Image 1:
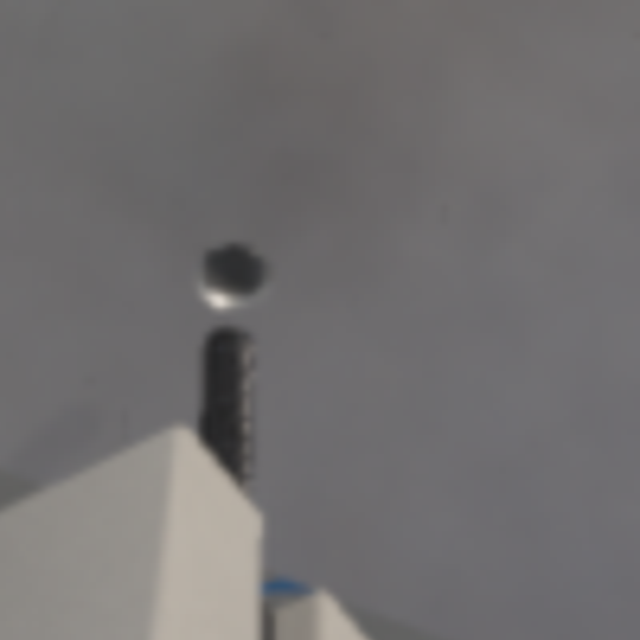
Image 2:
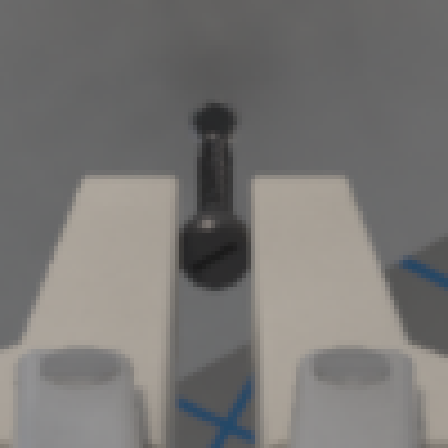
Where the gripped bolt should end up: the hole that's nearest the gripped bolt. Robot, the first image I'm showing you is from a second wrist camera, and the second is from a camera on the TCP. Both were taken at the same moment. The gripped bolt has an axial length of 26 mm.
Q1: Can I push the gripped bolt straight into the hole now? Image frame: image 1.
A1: Yes. It's lined up and straight, so slide it straight in.
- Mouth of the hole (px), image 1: [233, 276]
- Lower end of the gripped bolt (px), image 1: [228, 343]
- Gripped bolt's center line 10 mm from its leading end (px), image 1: [225, 457]
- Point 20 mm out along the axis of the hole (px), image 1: [226, 502]
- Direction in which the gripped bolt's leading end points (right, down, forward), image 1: [0.00, -0.60, 0.80]
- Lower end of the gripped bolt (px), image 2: [215, 148]
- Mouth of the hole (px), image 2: [214, 125]
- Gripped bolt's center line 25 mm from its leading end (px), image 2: [215, 252]
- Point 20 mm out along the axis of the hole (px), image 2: [214, 200]
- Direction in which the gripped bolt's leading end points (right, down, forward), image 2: [0.00, -0.31, 0.95]
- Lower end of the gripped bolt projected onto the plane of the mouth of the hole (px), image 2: [215, 127]
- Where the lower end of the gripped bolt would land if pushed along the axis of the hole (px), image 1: [231, 278]
